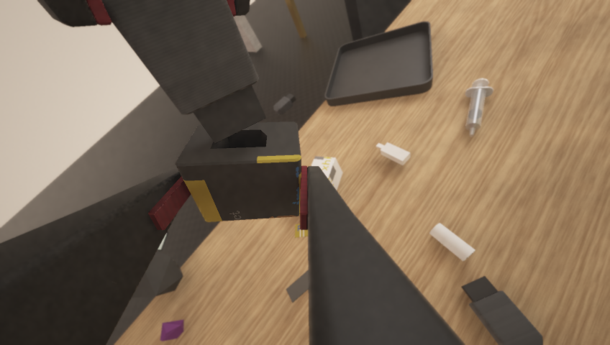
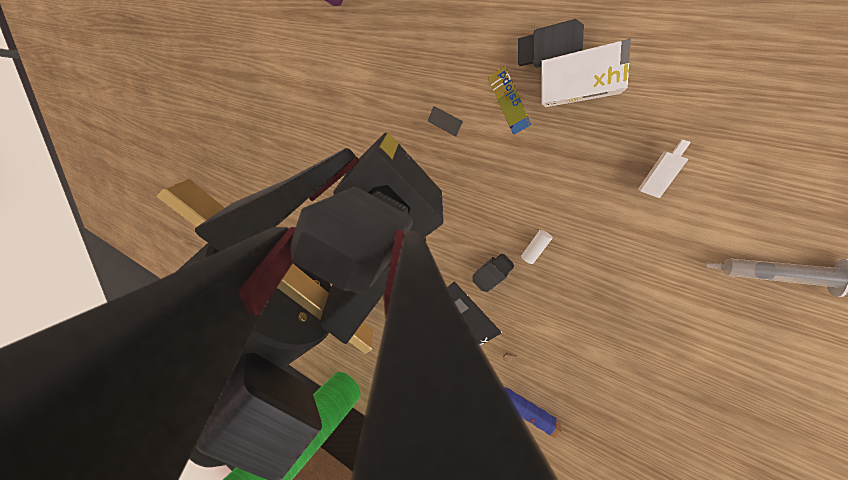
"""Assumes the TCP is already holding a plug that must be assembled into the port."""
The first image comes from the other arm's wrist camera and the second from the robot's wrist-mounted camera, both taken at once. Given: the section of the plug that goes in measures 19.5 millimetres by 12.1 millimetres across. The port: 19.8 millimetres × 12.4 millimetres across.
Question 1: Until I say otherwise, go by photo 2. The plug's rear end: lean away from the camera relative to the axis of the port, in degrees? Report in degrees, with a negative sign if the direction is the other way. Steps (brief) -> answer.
Leading end at (387, 211)
30 mm back along its center line: (354, 236)
If it were straight, that would be at (374, 255)
The difference has a component of 10.3 px nearer to the camera
At about 2.54 px/mm, that's 10.3 / 2.54 = 4.1 mm
Its rear end leans asin(4.1 / 30) = 8° that way, so its leading end points further from the camera
Answer: -8
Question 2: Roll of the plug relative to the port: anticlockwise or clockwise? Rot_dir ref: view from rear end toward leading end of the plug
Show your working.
Across its leading end, its midline runs from (366, 200) to (408, 223)
Matched to the port, that would run from (371, 192) to (402, 230)
So it's rolled about 23° anticlockwise
Answer: Anticlockwise
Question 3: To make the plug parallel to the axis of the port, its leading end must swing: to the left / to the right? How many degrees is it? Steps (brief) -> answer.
Leading end at (387, 211)
30 mm back along its center line: (354, 236)
If it were straight, that would be at (374, 255)
The difference has a component of 23.9 px to the left
At about 3.23 px/mm, that's 23.9 / 3.23 = 7.4 mm
Its rear end leans asin(7.4 / 30) = 14° that way, so its leading end points to the right
Answer: 14 degrees left
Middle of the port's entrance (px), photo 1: (240, 138)
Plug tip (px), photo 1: (237, 124)
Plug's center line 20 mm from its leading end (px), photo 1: (205, 67)
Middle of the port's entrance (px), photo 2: (388, 205)
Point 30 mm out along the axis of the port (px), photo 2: (377, 245)
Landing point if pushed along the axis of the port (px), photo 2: (389, 205)
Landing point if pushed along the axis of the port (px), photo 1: (240, 138)
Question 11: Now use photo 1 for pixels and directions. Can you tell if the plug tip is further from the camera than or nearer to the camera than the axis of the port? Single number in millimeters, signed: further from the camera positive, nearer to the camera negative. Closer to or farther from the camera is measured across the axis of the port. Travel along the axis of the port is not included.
0.1
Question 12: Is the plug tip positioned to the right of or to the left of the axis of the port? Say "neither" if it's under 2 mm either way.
neither
